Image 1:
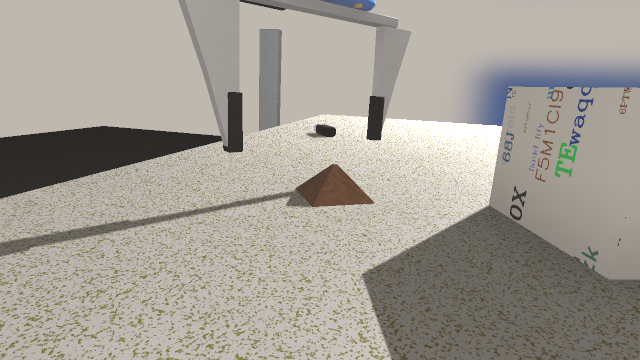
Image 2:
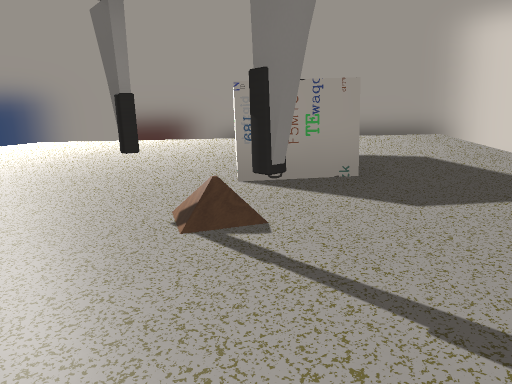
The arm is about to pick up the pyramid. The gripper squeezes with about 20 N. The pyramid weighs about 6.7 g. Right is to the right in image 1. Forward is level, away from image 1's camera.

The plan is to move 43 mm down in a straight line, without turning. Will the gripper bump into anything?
Yes.
